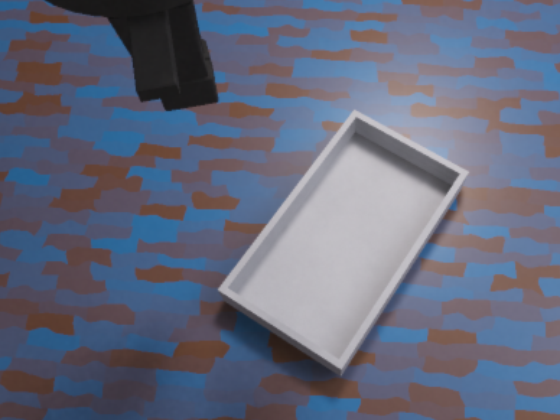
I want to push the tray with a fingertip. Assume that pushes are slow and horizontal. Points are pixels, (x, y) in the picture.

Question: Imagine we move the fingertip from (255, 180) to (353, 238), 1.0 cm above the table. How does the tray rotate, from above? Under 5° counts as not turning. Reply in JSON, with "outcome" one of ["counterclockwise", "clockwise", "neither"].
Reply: {"outcome": "neither"}
